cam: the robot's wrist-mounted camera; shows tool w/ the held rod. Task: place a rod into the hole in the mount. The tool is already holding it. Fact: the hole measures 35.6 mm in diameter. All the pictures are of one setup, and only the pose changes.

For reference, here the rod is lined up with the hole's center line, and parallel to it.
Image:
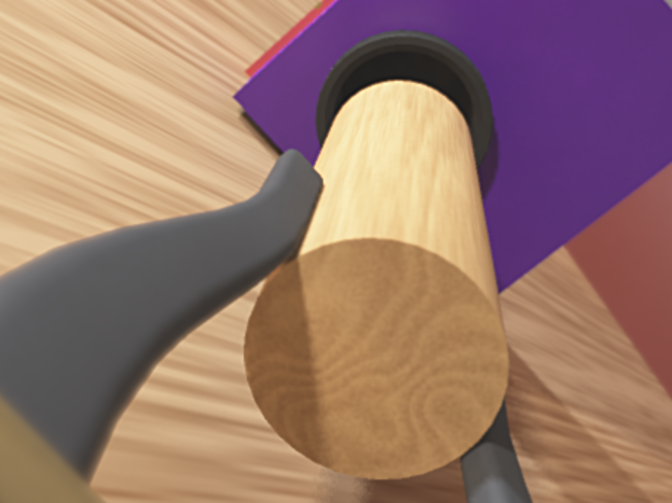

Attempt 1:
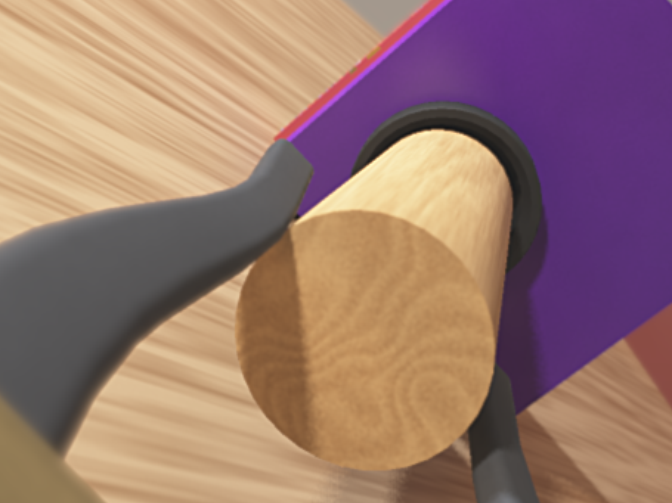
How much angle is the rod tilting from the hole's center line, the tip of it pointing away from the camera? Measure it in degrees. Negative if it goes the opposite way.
+5
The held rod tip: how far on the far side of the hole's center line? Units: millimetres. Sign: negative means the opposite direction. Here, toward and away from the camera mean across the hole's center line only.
-2.0
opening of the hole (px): [443, 201]

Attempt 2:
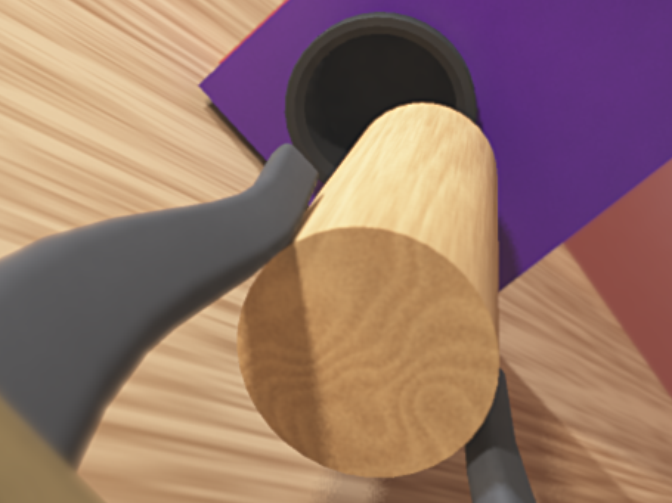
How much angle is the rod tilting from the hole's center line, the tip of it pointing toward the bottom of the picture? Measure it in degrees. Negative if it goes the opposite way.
+2
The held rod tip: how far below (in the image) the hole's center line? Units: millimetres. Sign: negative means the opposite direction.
+11.9
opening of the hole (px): [379, 111]

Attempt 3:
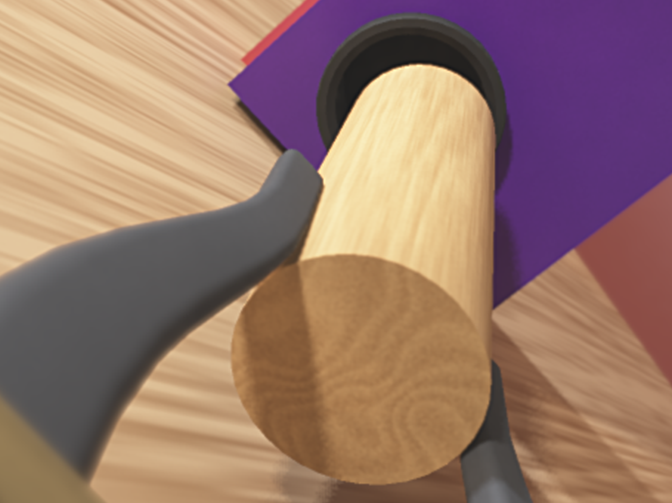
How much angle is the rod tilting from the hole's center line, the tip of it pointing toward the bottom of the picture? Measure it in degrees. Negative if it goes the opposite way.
-4
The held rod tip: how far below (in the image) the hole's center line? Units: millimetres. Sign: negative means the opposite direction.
+2.3
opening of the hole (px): [410, 111]

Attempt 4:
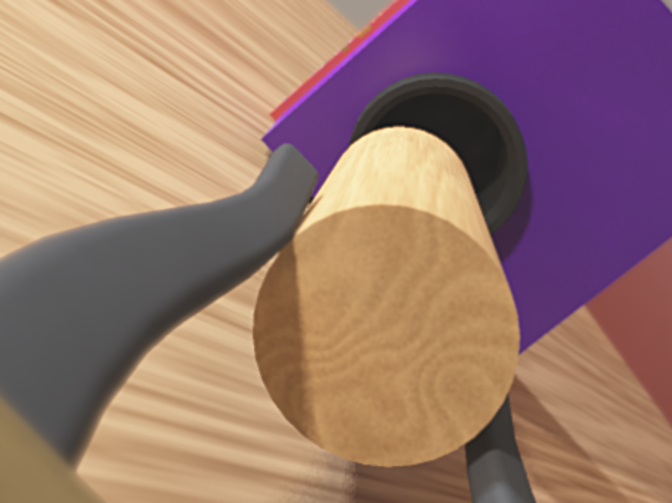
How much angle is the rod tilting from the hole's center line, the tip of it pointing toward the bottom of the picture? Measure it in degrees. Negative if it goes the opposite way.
+6
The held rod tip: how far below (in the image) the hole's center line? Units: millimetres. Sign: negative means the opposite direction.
+2.1
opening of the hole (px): [436, 165]

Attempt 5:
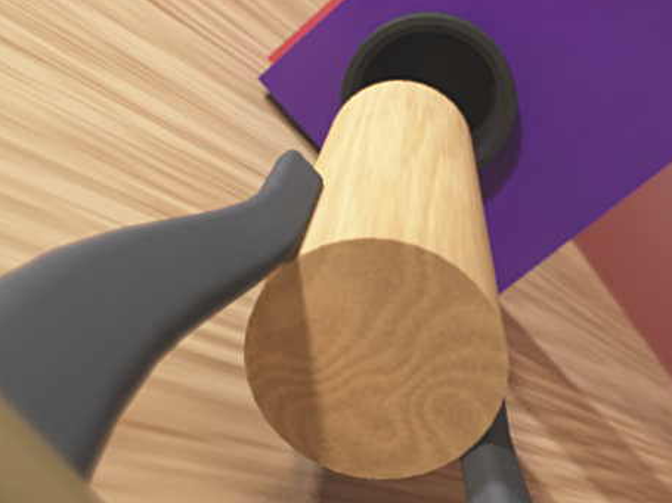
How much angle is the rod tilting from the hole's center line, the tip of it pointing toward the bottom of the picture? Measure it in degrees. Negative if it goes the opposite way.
-1
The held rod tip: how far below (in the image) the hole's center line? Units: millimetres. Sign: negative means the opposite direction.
+5.0
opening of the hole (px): [427, 102]

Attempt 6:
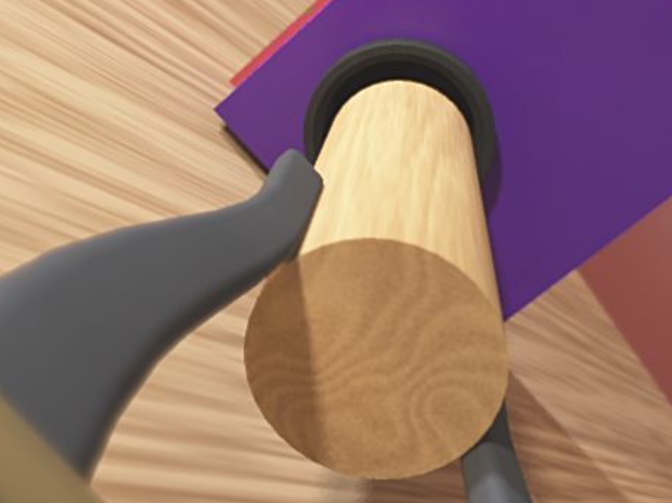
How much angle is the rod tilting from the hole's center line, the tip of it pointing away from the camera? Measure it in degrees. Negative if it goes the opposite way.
0
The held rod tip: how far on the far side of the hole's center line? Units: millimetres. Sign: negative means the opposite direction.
+0.8
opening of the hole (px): [398, 137]

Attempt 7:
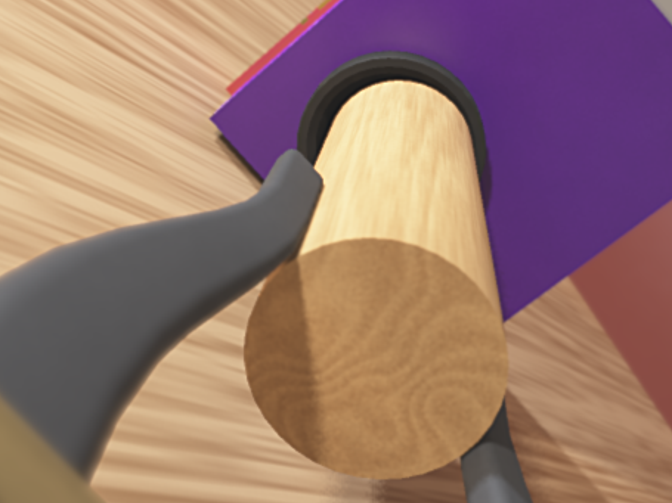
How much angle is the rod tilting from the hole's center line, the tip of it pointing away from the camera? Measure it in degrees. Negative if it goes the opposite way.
0
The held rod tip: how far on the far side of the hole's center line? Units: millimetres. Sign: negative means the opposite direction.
-3.1
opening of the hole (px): [390, 149]
